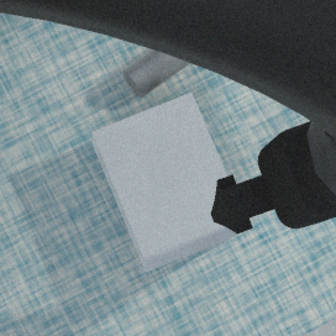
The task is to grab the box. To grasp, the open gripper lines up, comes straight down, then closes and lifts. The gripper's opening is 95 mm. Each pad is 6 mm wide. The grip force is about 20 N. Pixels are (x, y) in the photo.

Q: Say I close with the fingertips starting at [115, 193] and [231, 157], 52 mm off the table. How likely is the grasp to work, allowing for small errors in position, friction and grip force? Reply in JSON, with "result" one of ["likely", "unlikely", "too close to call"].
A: {"result": "unlikely"}
